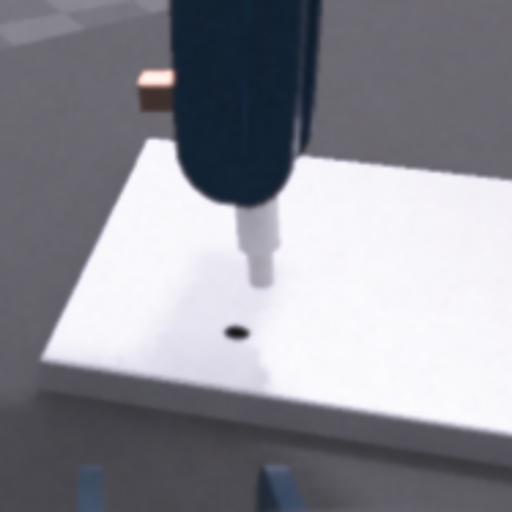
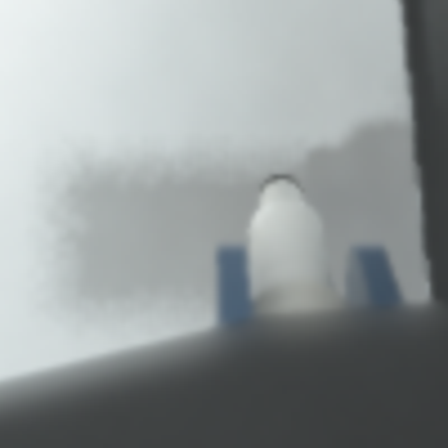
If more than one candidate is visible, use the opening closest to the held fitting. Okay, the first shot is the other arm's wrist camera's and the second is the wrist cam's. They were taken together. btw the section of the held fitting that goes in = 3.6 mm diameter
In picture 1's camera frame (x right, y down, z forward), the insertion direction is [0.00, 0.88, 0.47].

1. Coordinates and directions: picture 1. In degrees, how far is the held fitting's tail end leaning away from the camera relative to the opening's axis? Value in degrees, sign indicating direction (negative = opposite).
+1

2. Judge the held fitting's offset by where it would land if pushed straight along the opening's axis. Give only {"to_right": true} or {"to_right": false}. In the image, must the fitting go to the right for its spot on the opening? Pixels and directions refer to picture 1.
{"to_right": false}

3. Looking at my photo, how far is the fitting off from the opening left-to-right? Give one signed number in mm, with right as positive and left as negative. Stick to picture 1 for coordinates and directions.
+2.9 mm

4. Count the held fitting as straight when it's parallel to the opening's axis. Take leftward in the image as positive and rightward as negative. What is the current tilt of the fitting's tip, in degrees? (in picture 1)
-7°

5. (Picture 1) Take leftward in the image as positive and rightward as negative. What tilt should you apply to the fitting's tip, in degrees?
7°
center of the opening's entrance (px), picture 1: (237, 332)
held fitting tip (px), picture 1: (262, 282)
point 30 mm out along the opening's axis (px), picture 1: (249, 140)
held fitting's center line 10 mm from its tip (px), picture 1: (257, 217)
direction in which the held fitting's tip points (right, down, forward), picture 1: [0.12, 0.90, 0.42]
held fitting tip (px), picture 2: (281, 198)
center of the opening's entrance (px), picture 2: (280, 194)
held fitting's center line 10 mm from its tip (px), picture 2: (289, 258)
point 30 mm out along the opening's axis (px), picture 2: (306, 340)
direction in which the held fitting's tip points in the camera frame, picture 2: [0.00, -0.27, 0.96]
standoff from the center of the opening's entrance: 0.87 cm
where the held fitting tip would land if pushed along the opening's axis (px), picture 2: (275, 164)
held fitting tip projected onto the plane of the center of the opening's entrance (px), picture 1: (258, 335)

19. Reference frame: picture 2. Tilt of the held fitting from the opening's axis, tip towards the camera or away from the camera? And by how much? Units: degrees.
towards, 7 degrees

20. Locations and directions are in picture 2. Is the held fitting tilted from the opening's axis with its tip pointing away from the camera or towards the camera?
towards
